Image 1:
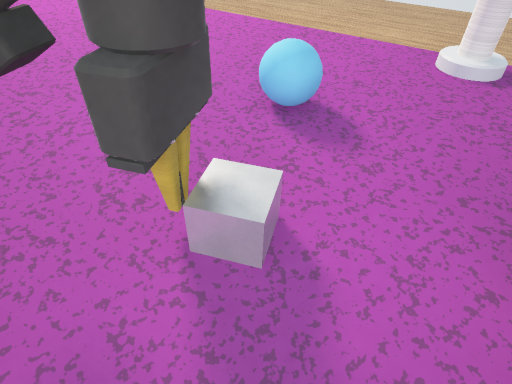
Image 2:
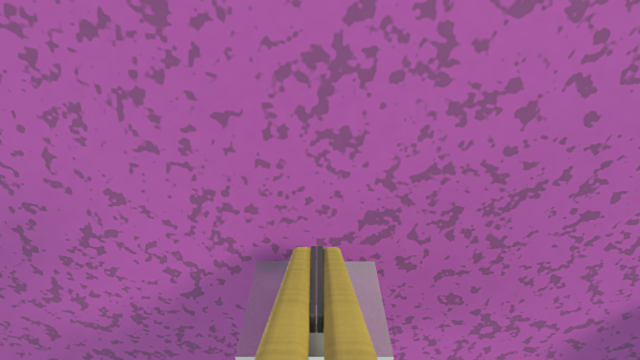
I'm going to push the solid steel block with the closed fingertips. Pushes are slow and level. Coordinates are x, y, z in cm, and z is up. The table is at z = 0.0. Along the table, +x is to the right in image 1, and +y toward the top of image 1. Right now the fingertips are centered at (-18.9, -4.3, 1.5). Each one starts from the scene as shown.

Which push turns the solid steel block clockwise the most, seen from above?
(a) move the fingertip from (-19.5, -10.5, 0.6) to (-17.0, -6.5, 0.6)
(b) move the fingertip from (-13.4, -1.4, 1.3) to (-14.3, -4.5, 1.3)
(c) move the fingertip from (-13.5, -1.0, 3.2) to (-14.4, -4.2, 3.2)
(a)

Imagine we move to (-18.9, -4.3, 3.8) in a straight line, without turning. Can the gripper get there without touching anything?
Yes

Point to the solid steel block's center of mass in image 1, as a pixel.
(236, 210)

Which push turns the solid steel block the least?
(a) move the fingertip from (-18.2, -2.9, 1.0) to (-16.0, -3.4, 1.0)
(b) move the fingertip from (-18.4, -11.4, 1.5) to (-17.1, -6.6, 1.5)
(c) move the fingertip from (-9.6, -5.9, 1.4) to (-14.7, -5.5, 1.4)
(c)

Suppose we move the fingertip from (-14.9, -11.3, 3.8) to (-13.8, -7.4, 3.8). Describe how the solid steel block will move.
It slides, and turns counterclockwise by about 15° (seen from above).

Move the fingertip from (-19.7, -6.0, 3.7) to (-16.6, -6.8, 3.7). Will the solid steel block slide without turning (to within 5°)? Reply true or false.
false

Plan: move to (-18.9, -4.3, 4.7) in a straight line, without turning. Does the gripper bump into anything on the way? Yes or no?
No

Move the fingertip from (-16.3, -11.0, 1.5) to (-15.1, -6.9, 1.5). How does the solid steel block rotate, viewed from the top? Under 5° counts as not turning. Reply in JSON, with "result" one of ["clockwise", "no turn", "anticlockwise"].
{"result": "no turn"}

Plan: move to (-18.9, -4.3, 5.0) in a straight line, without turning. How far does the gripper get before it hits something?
All the way
